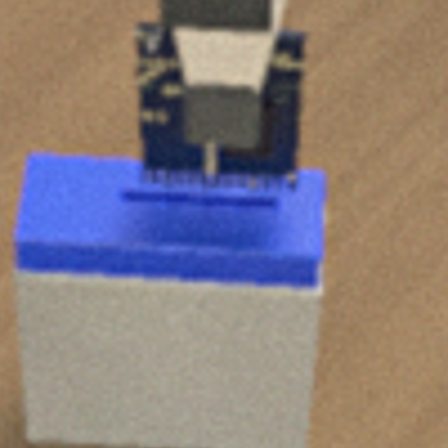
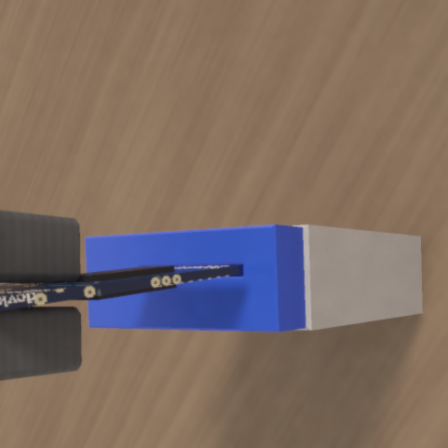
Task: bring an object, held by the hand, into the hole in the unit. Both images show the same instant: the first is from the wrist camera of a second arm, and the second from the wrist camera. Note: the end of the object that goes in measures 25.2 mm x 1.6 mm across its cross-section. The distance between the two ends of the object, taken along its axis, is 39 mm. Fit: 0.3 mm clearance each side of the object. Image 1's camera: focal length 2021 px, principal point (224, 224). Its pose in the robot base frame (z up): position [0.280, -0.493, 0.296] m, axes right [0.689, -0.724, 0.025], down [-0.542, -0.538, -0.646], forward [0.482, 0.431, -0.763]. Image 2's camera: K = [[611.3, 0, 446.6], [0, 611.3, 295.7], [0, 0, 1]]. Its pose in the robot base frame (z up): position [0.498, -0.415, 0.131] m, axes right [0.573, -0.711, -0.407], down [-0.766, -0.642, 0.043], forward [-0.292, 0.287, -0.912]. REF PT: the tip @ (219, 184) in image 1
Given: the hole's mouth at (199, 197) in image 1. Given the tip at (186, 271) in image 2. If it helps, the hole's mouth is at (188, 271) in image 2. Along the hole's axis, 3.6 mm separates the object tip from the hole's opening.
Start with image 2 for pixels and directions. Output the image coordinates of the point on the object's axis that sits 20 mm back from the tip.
(81, 285)
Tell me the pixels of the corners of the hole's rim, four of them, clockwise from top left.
(140, 267), (241, 263), (242, 276), (140, 278)
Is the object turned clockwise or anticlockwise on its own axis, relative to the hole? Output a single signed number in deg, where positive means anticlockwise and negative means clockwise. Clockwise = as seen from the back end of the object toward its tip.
0
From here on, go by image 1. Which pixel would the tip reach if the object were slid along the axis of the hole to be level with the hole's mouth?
(218, 198)
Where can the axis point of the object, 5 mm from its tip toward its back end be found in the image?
(219, 166)
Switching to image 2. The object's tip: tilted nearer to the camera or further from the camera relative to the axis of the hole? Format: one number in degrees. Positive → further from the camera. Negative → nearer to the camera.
-1
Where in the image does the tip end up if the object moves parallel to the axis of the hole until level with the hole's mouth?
(201, 271)
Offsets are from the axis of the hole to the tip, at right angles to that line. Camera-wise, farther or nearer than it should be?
Nearer
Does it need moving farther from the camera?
Yes.
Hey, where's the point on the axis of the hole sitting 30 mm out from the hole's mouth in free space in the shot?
(24, 272)
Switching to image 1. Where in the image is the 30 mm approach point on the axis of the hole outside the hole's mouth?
(202, 69)
